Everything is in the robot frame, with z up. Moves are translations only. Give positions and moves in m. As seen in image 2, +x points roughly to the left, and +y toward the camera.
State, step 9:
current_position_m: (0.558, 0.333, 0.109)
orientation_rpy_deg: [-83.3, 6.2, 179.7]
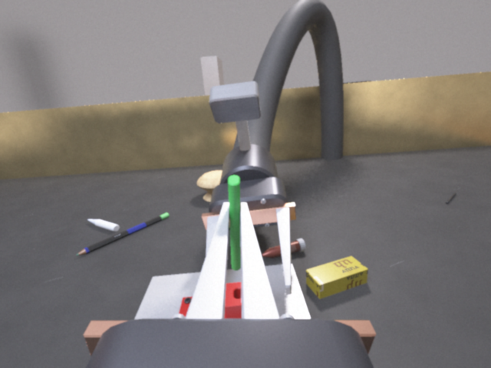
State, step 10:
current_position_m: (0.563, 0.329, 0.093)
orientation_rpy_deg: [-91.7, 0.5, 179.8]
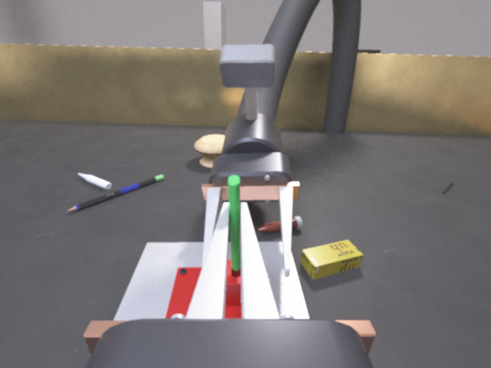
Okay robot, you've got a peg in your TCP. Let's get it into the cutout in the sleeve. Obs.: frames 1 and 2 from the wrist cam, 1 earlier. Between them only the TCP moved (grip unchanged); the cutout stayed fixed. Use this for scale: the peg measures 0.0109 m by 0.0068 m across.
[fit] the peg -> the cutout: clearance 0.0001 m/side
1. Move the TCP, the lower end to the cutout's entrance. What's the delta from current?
(0.000, -0.001, -0.007)
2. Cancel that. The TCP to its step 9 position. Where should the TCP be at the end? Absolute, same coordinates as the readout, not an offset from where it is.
(0.558, 0.333, 0.109)
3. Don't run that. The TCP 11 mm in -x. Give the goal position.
(0.552, 0.329, 0.093)
